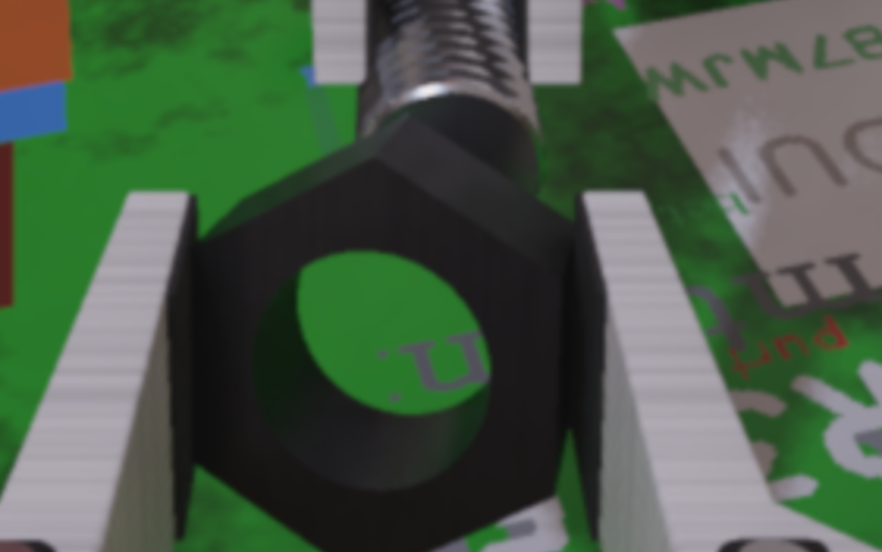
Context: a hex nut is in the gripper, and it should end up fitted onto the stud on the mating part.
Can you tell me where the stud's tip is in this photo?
[450, 170]
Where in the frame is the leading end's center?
[404, 306]
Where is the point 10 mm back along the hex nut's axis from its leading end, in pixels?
[384, 343]
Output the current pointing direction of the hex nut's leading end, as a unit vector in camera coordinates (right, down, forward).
[0.19, -0.06, 0.98]
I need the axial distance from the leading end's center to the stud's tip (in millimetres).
16 mm
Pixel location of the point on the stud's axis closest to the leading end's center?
[456, 259]
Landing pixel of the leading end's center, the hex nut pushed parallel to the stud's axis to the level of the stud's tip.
[402, 214]
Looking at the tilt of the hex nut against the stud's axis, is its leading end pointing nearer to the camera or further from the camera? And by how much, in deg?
further, 17°
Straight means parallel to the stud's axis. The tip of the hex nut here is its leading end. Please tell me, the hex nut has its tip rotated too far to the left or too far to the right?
Too far to the right.
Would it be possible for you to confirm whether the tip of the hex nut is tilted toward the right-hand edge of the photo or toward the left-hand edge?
It is tilted toward the right-hand edge.
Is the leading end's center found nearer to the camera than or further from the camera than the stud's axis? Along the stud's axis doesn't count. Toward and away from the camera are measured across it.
further
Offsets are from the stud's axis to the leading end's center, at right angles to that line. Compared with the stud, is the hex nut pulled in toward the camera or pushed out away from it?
Pushed out
